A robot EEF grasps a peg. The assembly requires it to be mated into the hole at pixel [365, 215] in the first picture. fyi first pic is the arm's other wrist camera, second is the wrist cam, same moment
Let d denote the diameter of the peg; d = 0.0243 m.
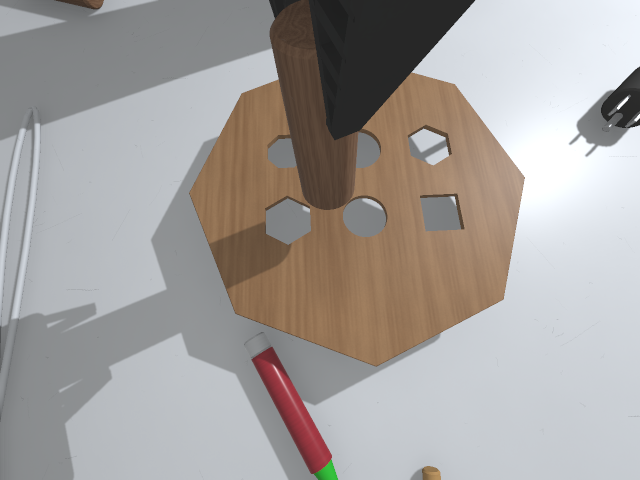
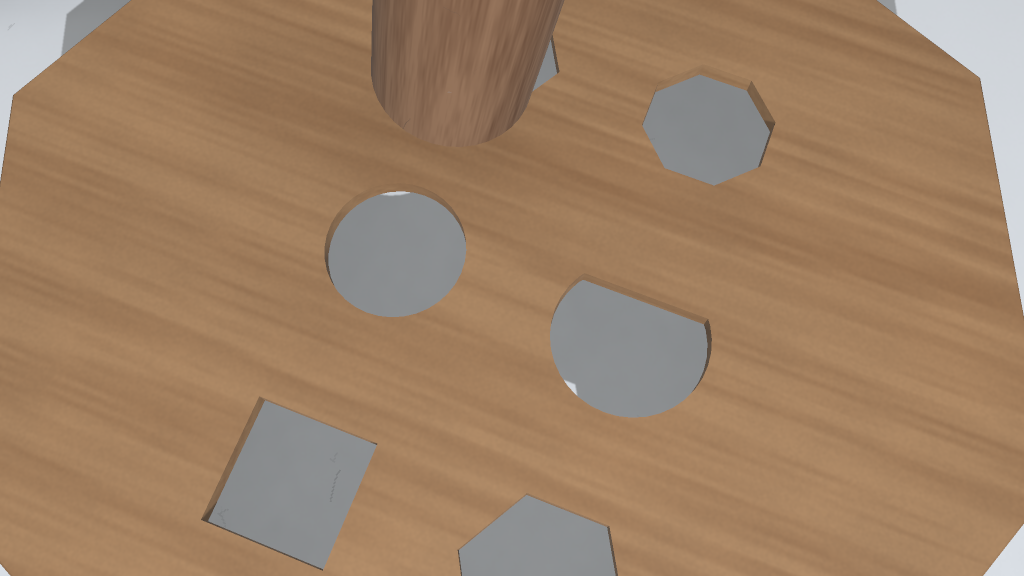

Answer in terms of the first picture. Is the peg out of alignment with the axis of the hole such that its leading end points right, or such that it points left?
Right

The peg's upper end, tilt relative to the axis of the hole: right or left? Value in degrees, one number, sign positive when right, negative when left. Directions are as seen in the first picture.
-5

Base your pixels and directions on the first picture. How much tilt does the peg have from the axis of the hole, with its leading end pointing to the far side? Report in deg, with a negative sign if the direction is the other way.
-7
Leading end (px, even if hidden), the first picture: (328, 188)
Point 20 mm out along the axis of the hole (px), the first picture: (370, 200)
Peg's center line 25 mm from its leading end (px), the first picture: (325, 152)
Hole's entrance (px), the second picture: (395, 248)
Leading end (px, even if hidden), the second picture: (452, 77)
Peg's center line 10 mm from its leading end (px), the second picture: (458, 42)
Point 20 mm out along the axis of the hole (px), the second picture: (379, 205)
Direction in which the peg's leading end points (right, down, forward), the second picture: [-0.15, 0.29, 0.95]
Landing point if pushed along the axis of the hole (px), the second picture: (461, 153)
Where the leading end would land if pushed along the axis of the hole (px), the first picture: (326, 211)
